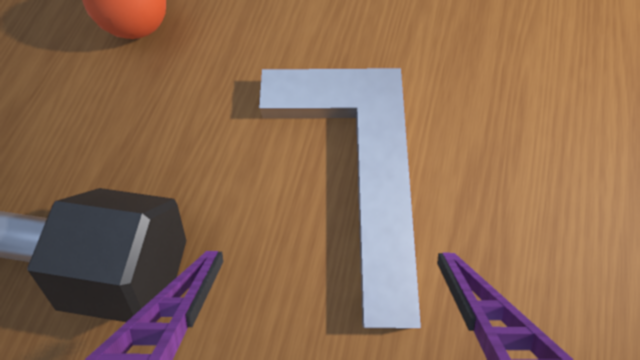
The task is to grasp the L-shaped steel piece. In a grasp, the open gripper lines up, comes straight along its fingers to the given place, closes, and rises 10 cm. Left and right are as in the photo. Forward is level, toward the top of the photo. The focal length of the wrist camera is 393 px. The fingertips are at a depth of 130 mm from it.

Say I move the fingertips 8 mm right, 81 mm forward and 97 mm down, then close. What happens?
A finger hits the L-shaped steel piece on the way in.

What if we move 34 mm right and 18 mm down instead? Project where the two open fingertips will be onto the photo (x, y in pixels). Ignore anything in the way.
(326, 263) and (518, 265)

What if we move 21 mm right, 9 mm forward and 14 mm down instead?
(289, 238) and (480, 239)

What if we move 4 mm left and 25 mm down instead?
(229, 266) and (410, 268)

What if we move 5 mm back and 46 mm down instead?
(249, 284) and (410, 285)

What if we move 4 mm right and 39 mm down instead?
(255, 271) and (422, 272)
